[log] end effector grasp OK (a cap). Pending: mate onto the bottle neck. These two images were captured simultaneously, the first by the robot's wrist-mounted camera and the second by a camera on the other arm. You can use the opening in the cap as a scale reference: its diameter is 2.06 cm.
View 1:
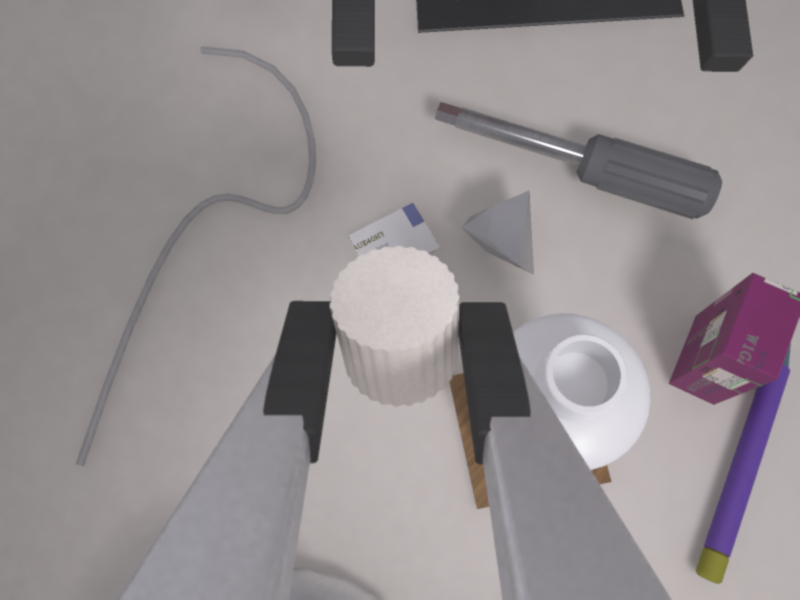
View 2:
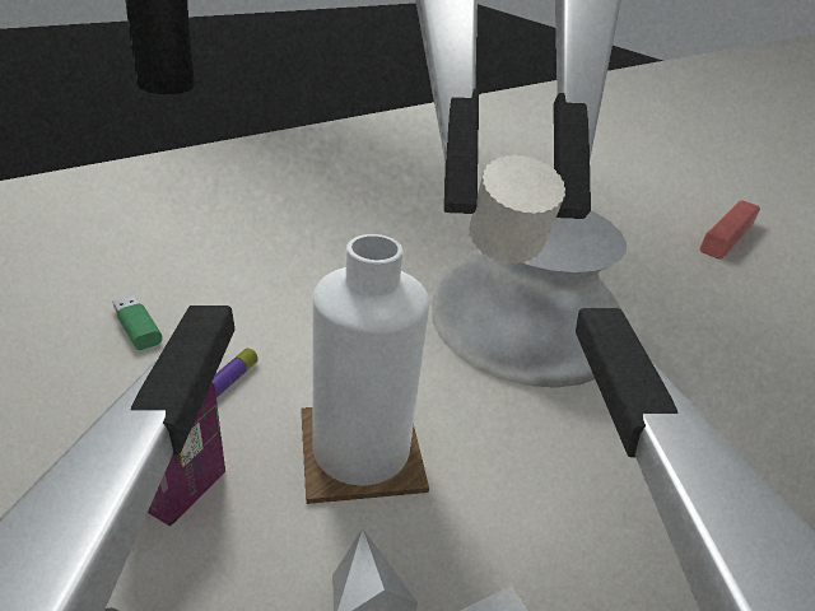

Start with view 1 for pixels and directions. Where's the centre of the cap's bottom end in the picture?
(400, 355)
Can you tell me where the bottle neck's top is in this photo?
(586, 373)
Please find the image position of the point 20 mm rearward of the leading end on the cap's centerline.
(395, 305)
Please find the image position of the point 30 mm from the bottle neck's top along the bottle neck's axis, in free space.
(619, 342)
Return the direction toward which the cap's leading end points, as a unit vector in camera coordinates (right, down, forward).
[0.06, 0.58, 0.81]
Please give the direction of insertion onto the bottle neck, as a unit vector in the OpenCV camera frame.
[0.04, 0.31, 0.95]
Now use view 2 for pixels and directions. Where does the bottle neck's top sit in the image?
(374, 247)
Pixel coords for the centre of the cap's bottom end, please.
(506, 234)
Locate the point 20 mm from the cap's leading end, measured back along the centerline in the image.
(521, 191)
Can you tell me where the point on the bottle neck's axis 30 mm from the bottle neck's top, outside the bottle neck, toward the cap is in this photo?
(380, 168)
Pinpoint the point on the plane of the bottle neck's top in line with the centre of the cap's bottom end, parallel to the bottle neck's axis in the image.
(501, 261)
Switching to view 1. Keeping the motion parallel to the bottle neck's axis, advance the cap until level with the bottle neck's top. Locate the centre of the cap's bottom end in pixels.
(402, 365)
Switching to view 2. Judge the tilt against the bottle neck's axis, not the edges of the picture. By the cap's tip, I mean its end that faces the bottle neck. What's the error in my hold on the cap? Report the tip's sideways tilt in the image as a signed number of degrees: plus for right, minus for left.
-3°
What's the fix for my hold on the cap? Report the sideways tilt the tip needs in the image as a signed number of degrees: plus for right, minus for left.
3°
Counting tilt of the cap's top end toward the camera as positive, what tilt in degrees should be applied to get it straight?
-17°
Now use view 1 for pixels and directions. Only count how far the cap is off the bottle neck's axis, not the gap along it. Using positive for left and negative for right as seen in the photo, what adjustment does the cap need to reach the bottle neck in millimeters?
-44.7 mm
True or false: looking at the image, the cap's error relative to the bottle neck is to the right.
False
